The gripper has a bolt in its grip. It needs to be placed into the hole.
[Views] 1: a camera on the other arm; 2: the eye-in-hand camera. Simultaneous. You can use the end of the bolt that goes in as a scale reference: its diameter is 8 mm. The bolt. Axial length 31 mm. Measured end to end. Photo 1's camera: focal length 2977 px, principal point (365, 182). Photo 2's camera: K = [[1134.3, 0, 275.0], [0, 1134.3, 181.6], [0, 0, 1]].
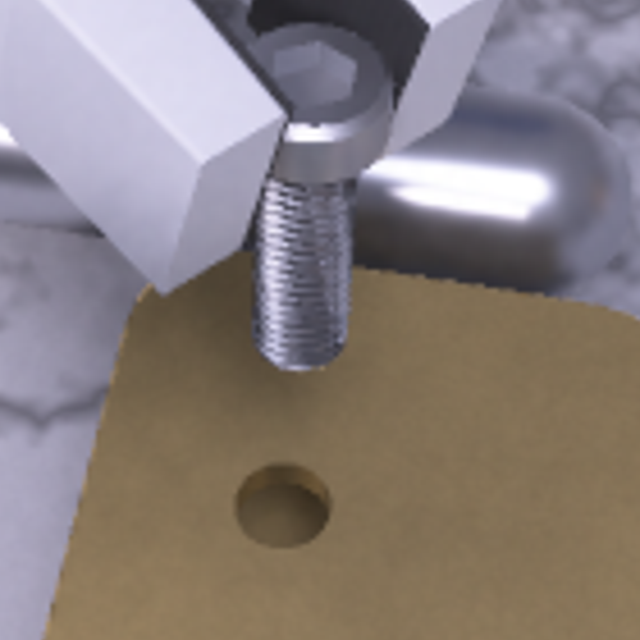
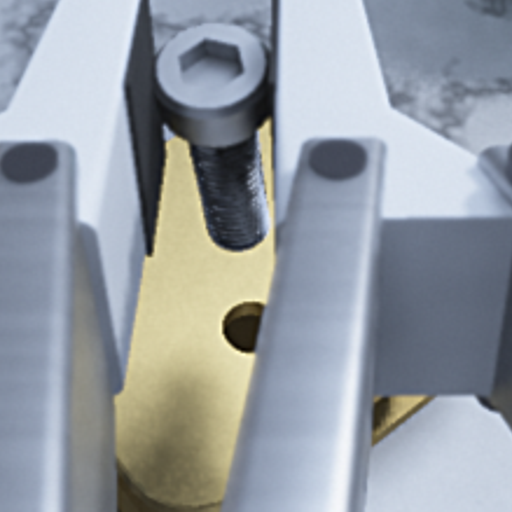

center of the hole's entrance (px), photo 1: (282, 505)
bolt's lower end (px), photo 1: (299, 336)
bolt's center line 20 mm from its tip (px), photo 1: (307, 173)
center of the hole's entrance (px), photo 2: (252, 327)
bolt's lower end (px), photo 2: (238, 226)
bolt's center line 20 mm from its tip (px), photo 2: (222, 129)
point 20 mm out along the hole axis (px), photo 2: (259, 246)
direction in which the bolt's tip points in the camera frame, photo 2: [0.06, 0.55, 0.83]
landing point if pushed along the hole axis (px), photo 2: (232, 330)
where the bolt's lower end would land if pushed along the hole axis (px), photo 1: (302, 482)
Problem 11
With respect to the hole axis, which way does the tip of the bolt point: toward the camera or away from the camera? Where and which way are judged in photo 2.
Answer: away
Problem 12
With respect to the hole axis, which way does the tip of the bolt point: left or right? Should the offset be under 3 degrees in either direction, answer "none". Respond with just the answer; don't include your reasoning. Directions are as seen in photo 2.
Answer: right
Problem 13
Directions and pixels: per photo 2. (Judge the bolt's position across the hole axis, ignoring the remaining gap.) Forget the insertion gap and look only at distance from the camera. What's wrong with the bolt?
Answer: Too close to the camera.
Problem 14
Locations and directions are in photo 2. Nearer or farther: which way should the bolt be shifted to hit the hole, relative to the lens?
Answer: Farther
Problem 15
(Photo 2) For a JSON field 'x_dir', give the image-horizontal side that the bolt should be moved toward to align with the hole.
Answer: right
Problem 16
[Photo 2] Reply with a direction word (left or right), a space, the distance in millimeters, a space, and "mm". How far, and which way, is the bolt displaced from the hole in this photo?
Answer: left 2.8 mm
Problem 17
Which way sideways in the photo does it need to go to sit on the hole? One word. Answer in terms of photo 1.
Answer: left
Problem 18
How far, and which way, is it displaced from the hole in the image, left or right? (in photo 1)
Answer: 1.8 mm right
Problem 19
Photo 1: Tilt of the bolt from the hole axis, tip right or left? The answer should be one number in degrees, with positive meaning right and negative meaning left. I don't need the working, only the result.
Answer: -3
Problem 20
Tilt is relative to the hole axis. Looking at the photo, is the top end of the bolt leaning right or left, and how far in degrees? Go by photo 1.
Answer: Right, 3°
